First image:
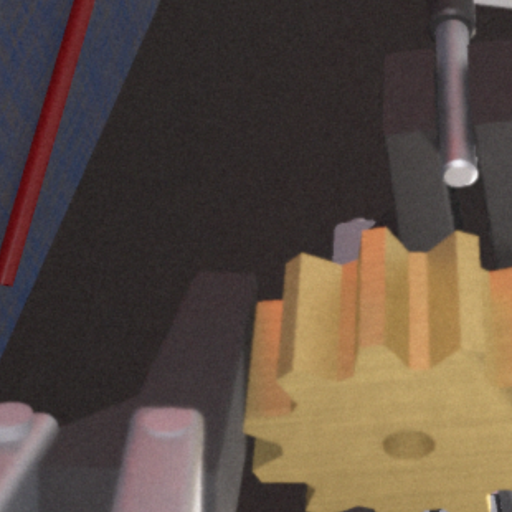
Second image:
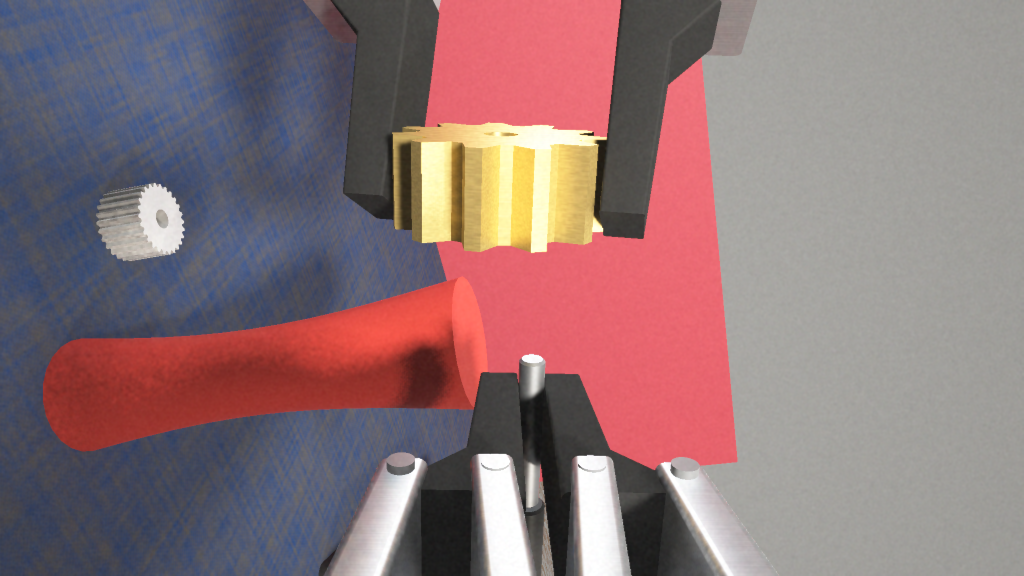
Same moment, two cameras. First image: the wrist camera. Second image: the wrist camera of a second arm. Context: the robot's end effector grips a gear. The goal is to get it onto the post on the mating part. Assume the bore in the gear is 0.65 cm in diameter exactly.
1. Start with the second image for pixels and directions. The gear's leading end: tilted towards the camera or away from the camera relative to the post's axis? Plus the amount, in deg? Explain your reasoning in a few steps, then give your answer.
Leading end at [498, 225]
10 mm back along its center line: [499, 174]
If it were straight, that would be at [499, 174]
The difference has a component of 0.0 px away from the camera
At about 0.89 px/mm, that's 0.0 / 0.89 = 0.0 mm
Its rear end leans asin(0.0 / 10) = 0° that way
=> 0 degrees

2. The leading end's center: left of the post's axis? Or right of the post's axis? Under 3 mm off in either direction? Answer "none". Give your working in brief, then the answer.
Leading end at [498, 225], post at [532, 358]
Gap along the axis ≈ 28.0 mm
Pushed straight on, it lands at [495, 356]
Its miss has a component of 37.3 px left
Scale that way ≈ 4.81 px/mm
Offset = 37.3 / 4.81 = 7.8 mm
=> left

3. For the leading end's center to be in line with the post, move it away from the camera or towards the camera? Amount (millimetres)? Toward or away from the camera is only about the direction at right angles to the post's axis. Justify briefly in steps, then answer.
The second image: leading end at [498, 225], post at [532, 358]
The first image: leading end at [407, 329], post at [458, 176]
Let g be the gap along the axis, d the offset away from the second image's camera, and s the offset to the right in the second image
s ≈ -7.8 mm
In the second image it looks 25.8 mm out along the axis: 0.92 g + 0.4 d + 0.01 s = 25.8
In the first image it looks 20.0 mm out along the axis: 0.71 g - 0.7 d - 0.03 s = 20.0
Solving: g = 28.0 mm, d = 0.2 mm
=> 0.2 mm towards
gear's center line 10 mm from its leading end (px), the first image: [408, 393]
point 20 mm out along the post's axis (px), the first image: [464, 280]
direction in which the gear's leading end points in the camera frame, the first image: [-0.01, -0.67, 0.74]
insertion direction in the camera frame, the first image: [-0.01, -0.67, 0.74]
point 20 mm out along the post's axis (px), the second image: [536, 266]
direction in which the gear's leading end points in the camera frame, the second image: [-0.03, 0.95, 0.32]
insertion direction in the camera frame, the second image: [-0.03, 0.95, 0.32]
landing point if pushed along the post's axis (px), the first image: [407, 178]
